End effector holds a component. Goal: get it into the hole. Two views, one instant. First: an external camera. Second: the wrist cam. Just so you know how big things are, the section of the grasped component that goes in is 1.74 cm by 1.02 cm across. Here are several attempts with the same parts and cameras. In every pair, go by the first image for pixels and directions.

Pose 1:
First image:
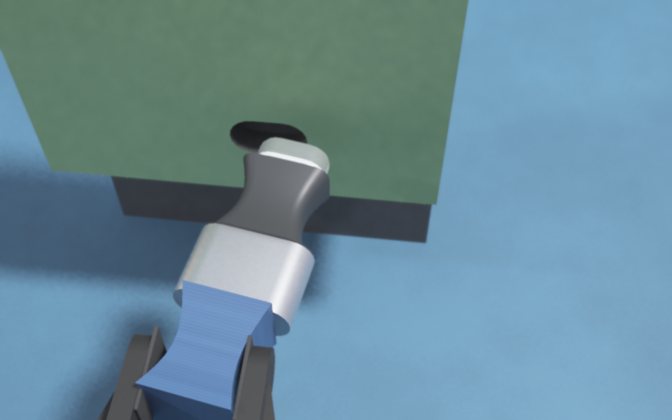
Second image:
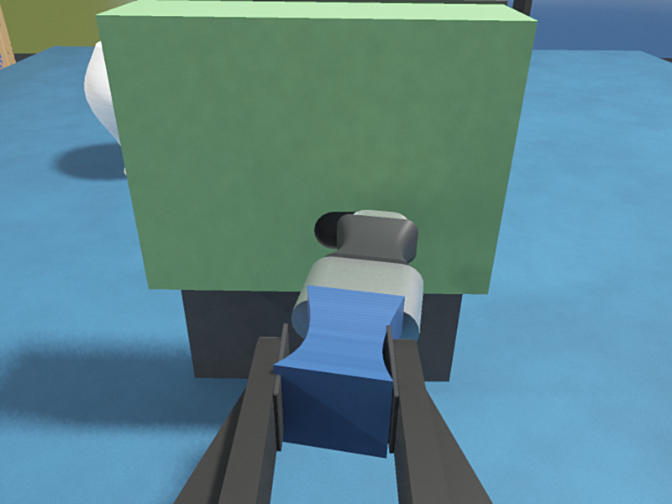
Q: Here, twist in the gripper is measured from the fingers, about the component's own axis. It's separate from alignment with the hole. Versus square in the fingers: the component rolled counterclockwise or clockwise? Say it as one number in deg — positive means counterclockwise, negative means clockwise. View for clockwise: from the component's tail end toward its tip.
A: 0
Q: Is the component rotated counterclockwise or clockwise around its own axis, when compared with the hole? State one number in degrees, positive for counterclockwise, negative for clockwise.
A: 0
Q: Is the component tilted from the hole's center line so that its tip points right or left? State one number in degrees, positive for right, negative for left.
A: 10
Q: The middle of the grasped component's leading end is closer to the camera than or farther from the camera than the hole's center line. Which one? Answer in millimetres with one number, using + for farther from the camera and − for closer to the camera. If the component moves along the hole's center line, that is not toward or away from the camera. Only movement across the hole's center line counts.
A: -7.8
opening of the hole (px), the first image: (268, 138)

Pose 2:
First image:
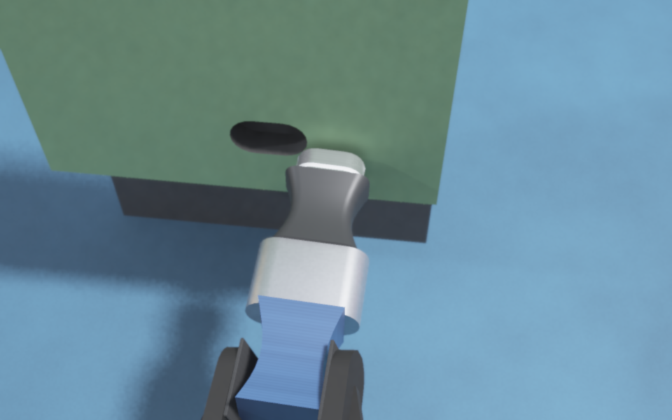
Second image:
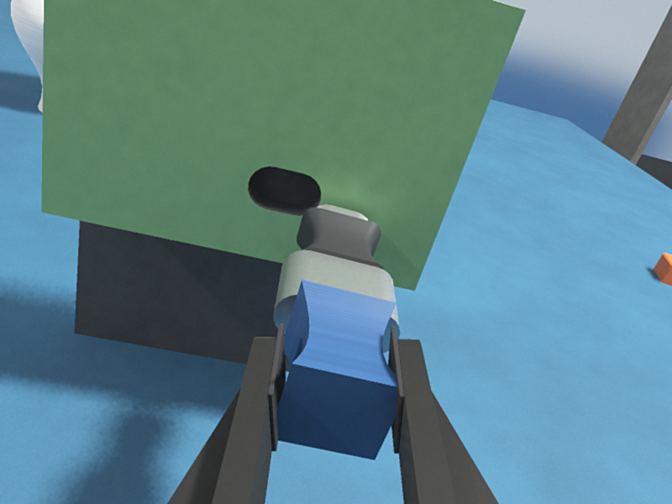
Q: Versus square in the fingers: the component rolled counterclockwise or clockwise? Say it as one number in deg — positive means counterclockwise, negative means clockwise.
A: -15
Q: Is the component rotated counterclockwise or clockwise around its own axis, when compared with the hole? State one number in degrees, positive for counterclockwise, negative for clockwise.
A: -1
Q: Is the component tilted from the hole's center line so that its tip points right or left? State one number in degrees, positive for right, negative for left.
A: 2
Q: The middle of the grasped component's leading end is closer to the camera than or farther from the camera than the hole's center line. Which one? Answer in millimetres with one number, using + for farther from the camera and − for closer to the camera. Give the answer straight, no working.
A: 2.6
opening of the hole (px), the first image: (268, 138)

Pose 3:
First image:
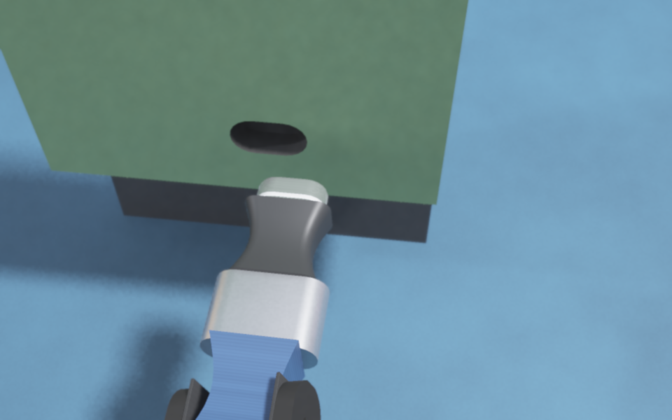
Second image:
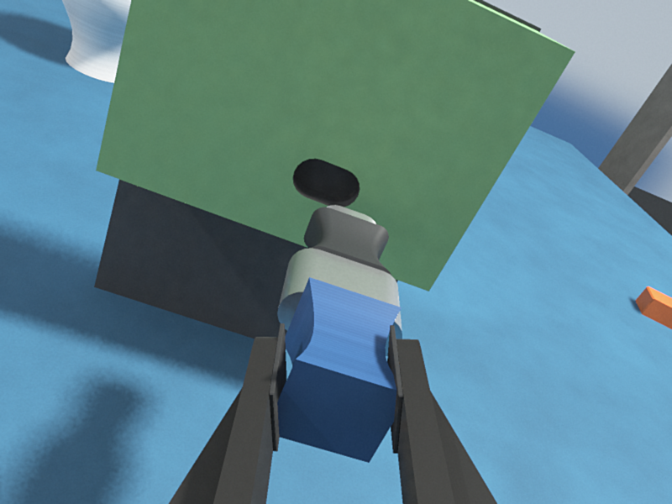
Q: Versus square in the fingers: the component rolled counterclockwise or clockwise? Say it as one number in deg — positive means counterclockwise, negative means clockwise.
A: -19
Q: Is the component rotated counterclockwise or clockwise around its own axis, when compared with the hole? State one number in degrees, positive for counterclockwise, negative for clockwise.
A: 3
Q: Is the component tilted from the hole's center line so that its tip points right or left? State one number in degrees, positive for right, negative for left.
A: 2
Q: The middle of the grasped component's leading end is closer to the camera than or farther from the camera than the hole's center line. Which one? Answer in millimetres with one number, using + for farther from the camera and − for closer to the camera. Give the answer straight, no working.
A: 2.8
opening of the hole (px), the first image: (268, 138)

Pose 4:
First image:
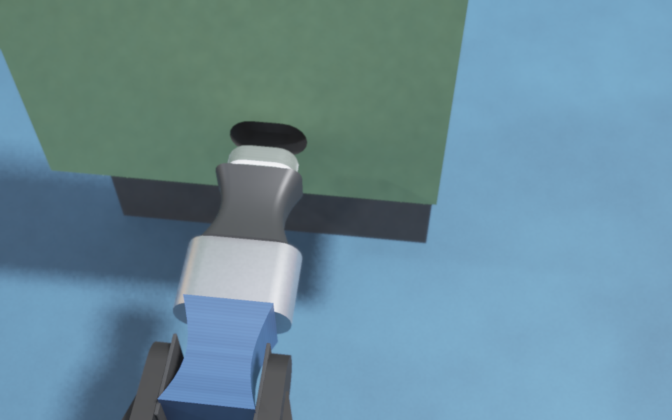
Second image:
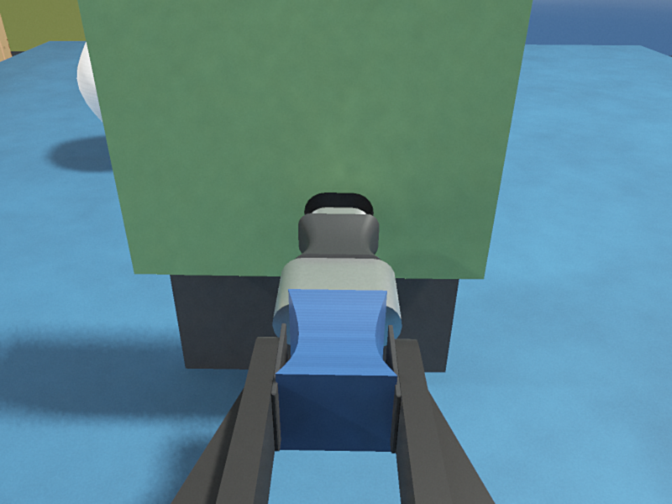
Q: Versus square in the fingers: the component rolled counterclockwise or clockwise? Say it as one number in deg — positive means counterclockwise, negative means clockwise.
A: 0
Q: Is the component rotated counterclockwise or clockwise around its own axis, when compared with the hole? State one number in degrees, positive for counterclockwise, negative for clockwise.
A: 0
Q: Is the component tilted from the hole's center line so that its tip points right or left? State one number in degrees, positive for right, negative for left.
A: 0
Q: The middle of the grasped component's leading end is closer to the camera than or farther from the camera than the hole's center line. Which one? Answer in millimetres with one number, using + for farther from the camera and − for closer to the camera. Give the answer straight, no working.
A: 0.0
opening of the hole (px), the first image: (268, 138)

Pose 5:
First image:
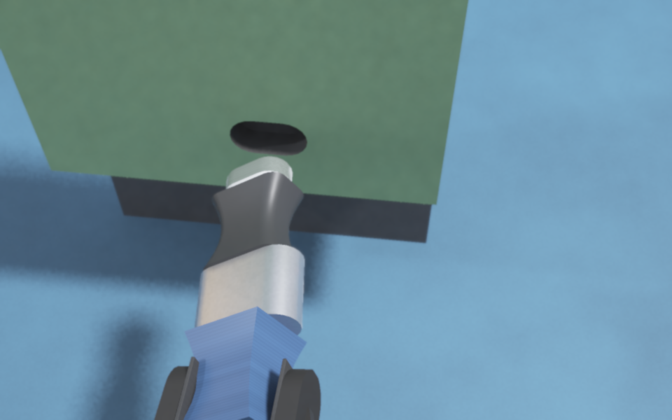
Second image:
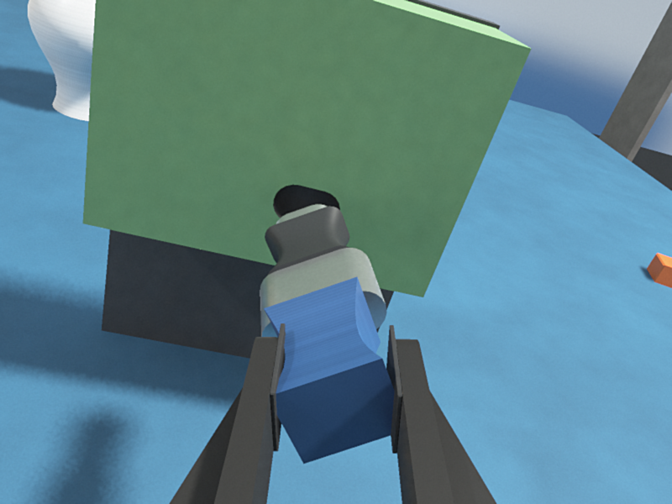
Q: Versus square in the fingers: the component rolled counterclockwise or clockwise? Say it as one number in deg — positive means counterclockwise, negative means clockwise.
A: 18
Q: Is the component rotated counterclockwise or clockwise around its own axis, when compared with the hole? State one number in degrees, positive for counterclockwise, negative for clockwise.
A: 33
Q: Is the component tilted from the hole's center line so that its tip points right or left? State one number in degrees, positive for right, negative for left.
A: -5
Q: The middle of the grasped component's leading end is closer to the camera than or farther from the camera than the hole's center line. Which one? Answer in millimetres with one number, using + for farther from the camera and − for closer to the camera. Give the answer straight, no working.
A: -0.4
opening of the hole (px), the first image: (268, 138)

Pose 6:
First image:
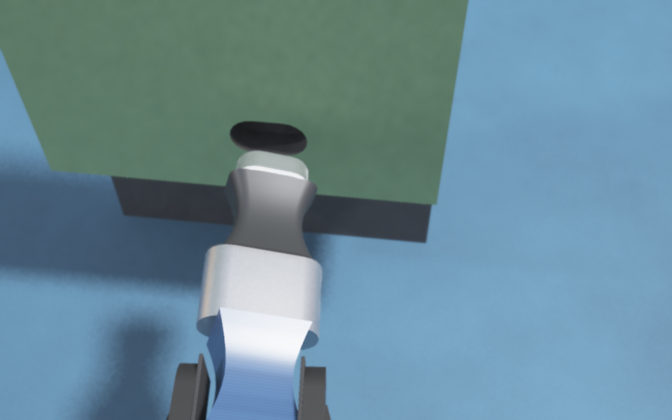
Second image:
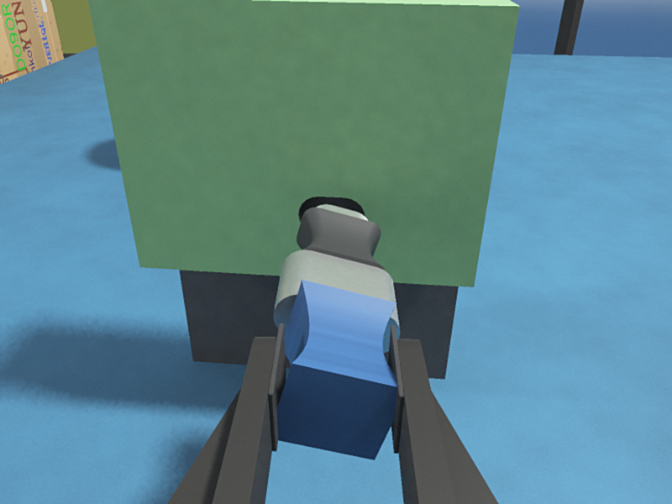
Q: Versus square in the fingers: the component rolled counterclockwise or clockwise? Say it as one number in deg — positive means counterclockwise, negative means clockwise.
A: -15
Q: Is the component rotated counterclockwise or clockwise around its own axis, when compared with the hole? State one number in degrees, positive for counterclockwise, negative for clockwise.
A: -15
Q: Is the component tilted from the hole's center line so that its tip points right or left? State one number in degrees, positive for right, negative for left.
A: -5
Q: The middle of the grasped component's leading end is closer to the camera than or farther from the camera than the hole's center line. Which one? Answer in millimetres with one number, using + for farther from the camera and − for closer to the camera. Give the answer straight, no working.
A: -4.1
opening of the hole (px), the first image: (268, 138)
